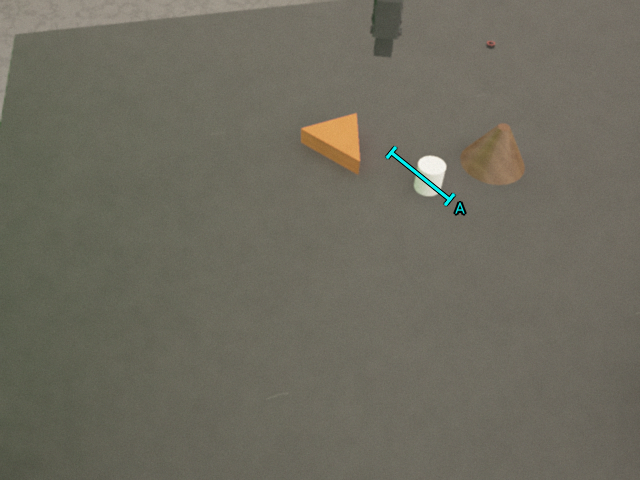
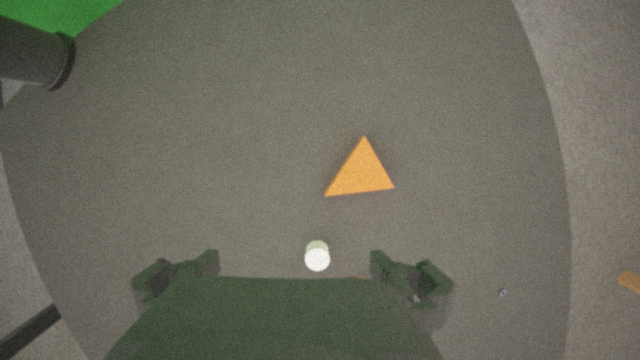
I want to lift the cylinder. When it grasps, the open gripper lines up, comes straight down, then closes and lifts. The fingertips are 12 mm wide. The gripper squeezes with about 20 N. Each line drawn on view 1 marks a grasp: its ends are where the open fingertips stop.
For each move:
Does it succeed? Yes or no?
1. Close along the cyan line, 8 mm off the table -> Yes
